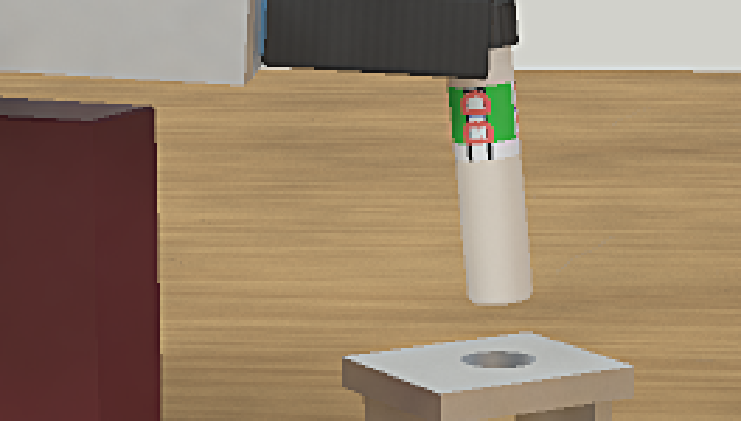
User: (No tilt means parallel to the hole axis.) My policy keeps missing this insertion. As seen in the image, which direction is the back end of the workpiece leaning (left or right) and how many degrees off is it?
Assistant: Left, 5 degrees
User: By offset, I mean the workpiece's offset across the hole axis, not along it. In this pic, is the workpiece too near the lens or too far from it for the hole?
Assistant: Too near
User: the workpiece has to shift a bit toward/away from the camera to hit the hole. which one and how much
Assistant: away, 4 mm
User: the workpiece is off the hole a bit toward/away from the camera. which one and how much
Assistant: toward, 4 mm
